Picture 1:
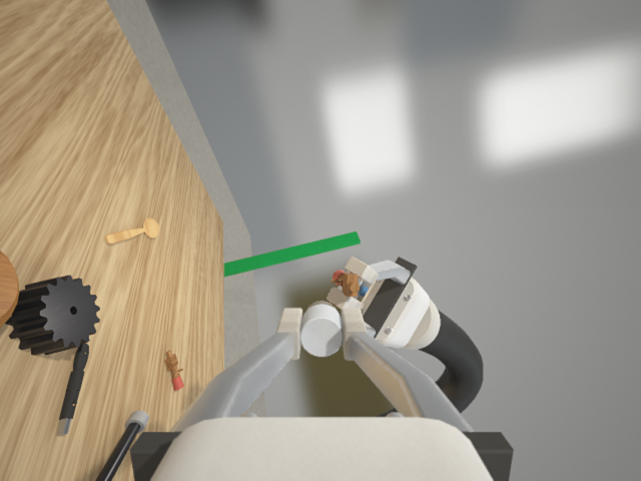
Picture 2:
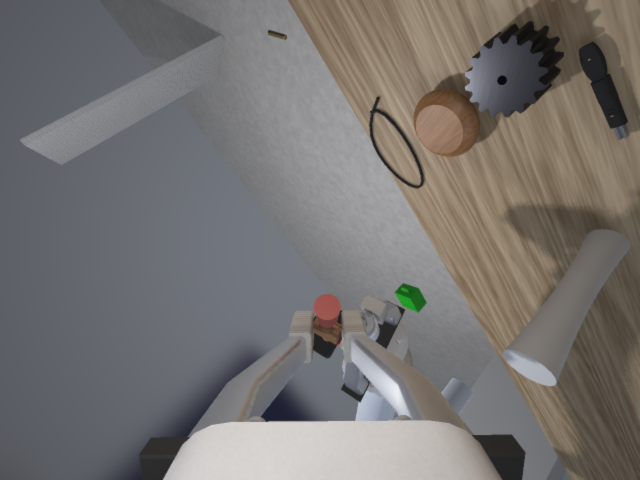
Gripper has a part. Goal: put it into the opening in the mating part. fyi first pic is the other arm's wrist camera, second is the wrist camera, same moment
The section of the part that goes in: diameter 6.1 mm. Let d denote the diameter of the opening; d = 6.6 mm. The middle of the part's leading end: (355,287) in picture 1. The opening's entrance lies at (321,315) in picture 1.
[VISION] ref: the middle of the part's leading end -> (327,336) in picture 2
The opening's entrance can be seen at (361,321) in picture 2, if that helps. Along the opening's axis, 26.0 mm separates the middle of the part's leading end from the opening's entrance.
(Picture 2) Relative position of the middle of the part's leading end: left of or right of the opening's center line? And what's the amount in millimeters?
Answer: 16.9 mm left
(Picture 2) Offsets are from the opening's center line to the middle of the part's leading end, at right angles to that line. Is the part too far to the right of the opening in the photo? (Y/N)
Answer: N
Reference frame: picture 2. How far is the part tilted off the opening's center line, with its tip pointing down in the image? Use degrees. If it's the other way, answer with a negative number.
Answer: +2
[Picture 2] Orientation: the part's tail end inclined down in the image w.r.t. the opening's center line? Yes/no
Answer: no
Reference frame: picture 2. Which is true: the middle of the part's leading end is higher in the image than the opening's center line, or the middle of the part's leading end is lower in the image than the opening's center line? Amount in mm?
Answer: 14.5 mm lower
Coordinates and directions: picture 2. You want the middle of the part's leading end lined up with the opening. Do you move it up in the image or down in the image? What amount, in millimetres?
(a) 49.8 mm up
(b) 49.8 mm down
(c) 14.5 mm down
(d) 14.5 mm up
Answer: d
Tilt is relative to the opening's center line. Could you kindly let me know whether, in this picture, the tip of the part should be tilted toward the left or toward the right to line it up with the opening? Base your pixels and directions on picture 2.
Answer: The tip should be tilted toward the right.
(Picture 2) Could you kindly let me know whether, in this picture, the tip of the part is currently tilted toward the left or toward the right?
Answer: The tip is tilted toward the left.
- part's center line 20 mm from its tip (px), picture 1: (347,282)
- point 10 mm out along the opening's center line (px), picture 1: (321,307)
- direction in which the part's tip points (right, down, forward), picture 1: [0.14, 0.02, -0.99]
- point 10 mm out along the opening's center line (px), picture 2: (359,317)
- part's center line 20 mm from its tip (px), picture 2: (327,325)
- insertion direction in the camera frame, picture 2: [0.25, 0.50, 0.83]
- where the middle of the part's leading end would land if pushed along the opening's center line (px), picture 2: (336,345)
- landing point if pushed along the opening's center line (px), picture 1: (360,304)
